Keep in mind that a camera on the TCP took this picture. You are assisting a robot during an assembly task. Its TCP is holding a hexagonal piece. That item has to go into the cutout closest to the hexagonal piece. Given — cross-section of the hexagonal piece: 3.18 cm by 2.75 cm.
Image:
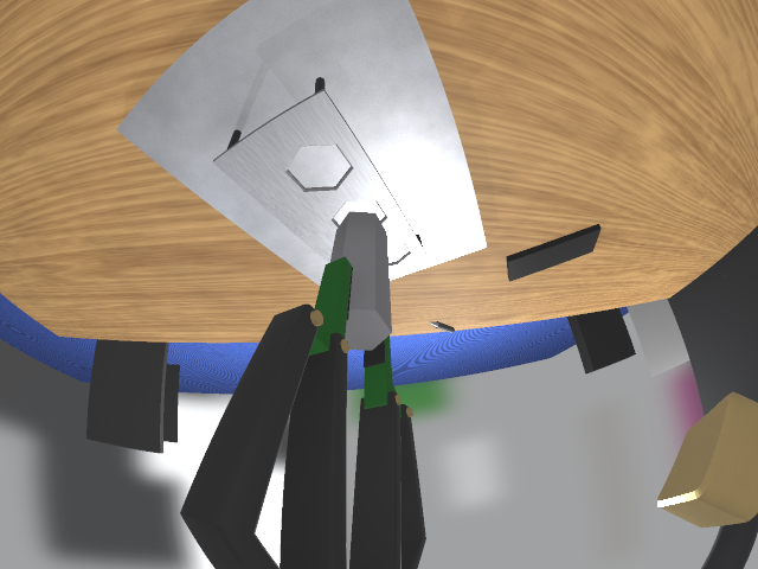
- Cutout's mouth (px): (359, 218)
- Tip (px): (361, 231)
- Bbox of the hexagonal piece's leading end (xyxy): [337, 211, 385, 249]
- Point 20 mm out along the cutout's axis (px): (363, 243)
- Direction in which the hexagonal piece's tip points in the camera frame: [0.00, -0.66, 0.75]
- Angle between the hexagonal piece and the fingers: 0.0 degrees
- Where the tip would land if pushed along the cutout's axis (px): (359, 219)
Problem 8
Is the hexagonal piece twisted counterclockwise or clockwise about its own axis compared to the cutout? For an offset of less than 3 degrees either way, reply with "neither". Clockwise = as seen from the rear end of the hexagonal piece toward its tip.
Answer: neither
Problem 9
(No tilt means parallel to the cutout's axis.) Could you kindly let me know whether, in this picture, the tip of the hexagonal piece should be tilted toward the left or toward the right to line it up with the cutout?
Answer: The tip should be tilted toward the left.
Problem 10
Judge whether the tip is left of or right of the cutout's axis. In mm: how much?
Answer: Right, 0.1 mm
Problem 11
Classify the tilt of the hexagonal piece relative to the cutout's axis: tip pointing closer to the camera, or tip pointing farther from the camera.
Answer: Farther
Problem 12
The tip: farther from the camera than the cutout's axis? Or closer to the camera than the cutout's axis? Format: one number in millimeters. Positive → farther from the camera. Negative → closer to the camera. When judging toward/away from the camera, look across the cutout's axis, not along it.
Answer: 0.5
